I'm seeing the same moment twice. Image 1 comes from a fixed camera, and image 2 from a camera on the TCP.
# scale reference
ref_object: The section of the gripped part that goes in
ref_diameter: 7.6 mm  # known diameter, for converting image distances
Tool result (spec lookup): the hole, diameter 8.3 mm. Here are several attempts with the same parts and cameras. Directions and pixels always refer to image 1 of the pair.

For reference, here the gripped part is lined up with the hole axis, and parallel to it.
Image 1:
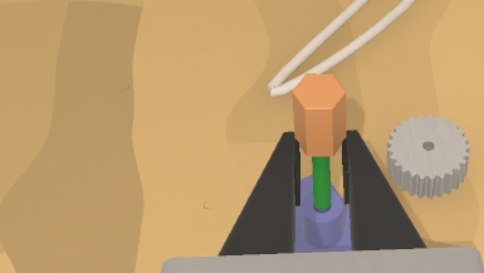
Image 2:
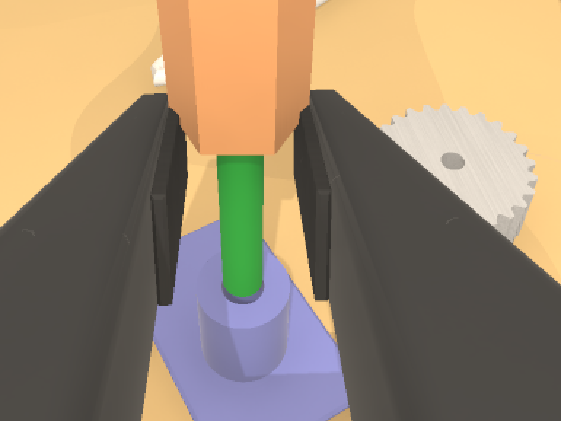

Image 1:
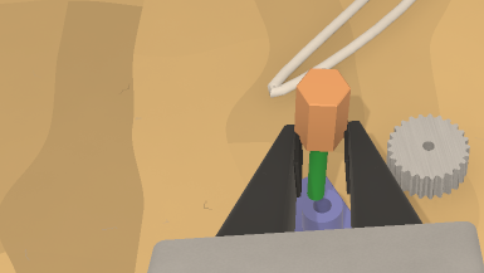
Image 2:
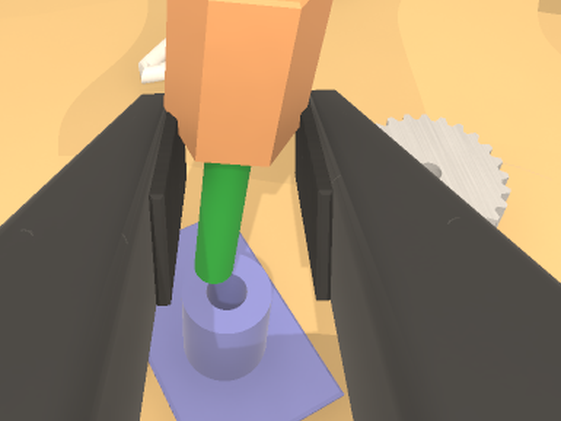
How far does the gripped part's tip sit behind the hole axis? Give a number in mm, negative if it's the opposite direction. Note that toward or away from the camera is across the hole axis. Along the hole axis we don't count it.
+0.8

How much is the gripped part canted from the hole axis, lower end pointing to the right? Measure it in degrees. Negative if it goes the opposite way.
-3

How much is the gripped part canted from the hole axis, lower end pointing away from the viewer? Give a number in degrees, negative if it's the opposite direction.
+3

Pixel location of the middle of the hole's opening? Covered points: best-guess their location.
(322, 205)

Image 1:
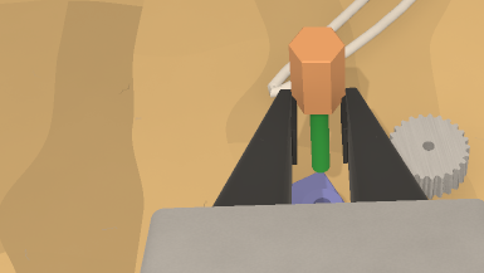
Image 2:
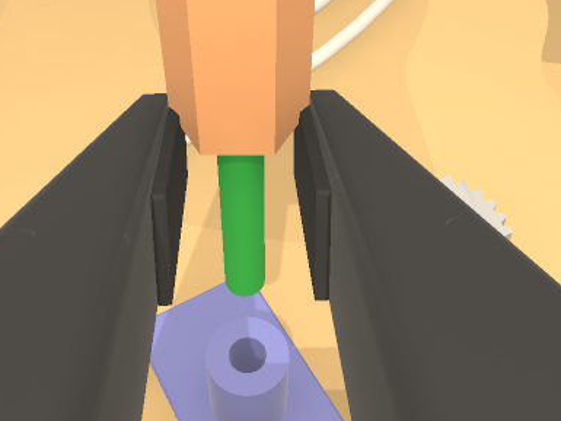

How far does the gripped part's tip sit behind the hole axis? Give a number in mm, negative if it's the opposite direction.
0.0

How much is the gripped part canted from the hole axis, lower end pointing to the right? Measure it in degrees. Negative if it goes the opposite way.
0

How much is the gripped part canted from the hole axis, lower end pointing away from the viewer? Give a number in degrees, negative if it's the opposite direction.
0

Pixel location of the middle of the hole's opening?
(322, 205)
